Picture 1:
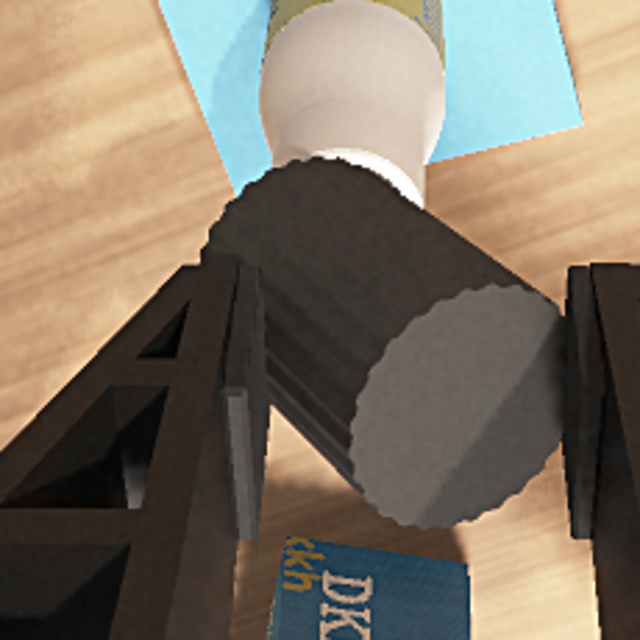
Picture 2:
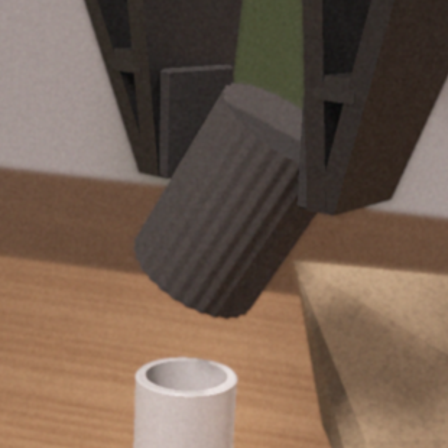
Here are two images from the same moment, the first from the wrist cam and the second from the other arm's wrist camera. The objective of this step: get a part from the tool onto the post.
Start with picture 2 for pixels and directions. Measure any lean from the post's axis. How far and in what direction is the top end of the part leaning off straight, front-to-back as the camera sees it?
17° toward the camera

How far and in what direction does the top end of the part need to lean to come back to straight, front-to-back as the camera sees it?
17° away from the camera

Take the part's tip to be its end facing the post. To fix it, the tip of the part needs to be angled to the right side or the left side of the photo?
It needs to be angled to the right side.

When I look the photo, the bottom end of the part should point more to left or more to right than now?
right

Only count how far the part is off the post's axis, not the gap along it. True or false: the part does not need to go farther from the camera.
True

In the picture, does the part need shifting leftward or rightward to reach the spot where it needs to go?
It needs shifting leftward.

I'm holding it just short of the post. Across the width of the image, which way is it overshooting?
To the right.

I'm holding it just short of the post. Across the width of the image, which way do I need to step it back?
To the left.
